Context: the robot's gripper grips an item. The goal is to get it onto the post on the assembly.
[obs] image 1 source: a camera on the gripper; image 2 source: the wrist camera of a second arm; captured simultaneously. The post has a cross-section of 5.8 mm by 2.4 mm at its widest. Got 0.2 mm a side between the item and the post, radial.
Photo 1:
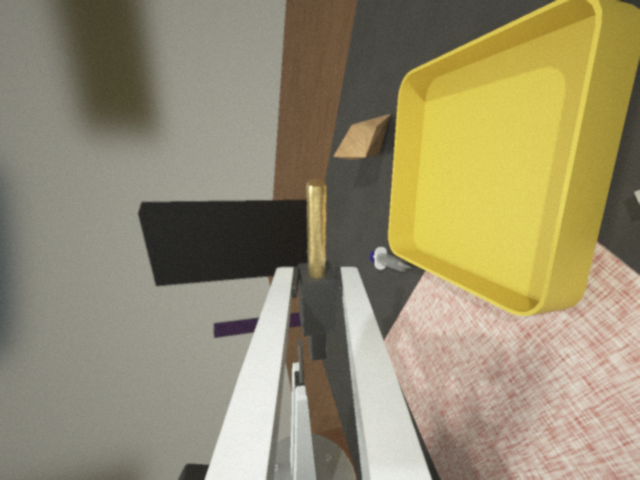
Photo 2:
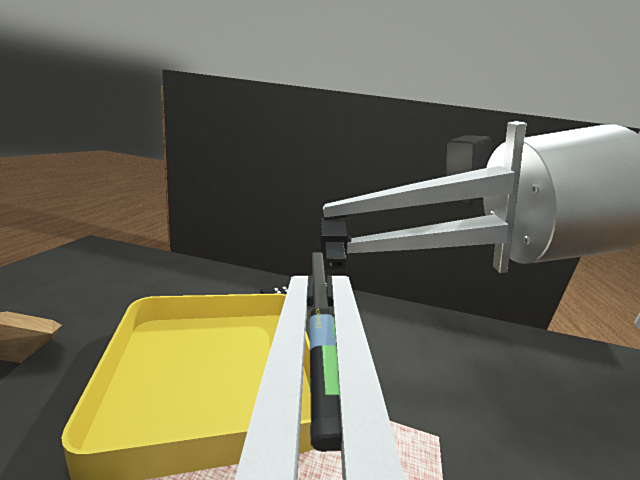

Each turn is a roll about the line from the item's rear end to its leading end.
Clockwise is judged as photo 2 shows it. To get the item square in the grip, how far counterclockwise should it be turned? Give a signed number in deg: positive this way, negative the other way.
+10

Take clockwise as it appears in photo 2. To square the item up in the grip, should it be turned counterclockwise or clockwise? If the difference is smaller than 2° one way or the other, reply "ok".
counterclockwise

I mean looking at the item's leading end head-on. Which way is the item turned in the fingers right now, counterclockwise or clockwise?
clockwise
